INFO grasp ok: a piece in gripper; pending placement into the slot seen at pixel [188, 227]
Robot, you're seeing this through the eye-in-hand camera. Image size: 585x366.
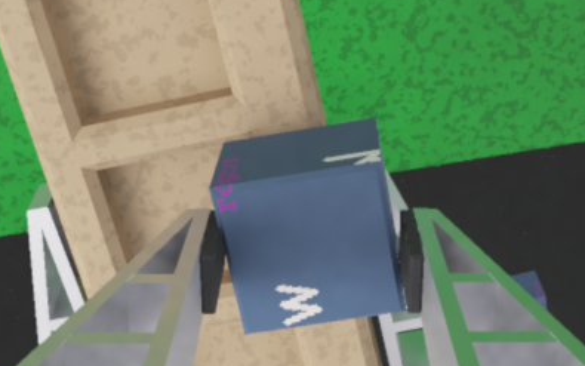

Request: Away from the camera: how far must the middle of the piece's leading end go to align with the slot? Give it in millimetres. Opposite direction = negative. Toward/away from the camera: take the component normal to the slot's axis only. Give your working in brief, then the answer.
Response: Leading end at (313, 197), slot at (188, 227)
Gap along the axis ≈ 3.0 mm
Pushed straight in, it lands at (313, 190)
Its miss has a component of 53.6 px closer to the camera
Scale that way ≈ 4.71 px/mm
Offset = 53.6 / 4.71 = 11.4 mm
=> 11.4
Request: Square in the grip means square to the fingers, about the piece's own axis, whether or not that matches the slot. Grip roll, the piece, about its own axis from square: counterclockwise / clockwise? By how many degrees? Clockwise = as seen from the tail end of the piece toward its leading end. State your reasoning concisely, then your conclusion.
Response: Across its leading end, its midline runs from (245, 207) to (382, 186)
Square in the fingers, that would run from (243, 196) to (383, 197)
So it's rolled about 11° counterclockwise
=> 11° counterclockwise
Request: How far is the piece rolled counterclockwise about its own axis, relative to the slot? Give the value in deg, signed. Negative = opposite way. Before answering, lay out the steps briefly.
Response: Across its leading end, its midline runs from (245, 207) to (382, 186)
Matched to the slot, that would run from (245, 209) to (382, 184)
So it's rolled about 2° clockwise
=> -2
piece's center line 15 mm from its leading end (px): (311, 233)
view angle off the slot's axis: 27°
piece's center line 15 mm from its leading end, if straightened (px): (313, 233)
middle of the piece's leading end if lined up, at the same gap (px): (186, 234)
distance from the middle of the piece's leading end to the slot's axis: 25.4 mm
